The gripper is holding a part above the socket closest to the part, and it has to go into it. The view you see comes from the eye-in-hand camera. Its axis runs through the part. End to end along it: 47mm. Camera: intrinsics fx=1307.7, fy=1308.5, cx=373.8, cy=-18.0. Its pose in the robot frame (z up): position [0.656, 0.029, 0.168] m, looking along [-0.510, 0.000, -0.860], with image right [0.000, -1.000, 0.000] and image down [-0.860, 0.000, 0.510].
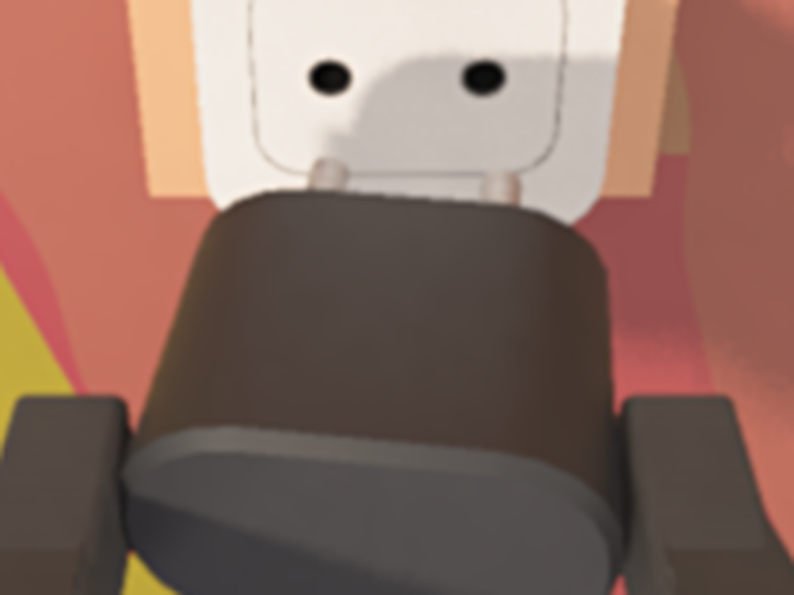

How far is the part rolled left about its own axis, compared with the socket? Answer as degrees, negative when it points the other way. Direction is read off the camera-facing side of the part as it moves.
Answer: 0.0

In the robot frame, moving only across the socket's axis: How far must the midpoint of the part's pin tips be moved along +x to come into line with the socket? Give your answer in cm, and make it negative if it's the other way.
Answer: -0.11

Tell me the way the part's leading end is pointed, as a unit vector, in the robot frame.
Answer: [0.00, -0.11, -0.99]

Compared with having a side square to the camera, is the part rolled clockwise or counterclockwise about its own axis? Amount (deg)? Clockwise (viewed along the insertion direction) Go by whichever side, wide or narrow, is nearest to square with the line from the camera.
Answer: counterclockwise, 5.3 degrees

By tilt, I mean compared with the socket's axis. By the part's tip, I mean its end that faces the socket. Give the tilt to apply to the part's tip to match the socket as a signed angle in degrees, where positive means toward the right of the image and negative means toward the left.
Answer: -6.6°

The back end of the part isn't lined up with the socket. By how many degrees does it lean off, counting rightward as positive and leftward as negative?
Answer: -6.6°

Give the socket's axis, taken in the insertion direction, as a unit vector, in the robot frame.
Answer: [0.00, 0.00, -1.00]

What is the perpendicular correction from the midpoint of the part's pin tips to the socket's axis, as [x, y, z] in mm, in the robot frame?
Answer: [-1.1, 0.5, 0.0]

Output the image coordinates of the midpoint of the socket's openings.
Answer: (406, 78)

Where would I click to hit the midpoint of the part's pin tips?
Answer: (415, 175)

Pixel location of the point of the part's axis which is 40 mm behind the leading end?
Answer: (373, 477)

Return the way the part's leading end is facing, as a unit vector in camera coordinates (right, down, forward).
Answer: [0.11, -0.51, 0.85]

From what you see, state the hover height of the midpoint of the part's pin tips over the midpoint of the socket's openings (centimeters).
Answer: 2.02 cm

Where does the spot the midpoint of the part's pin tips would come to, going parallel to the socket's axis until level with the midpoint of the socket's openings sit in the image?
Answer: (411, 71)
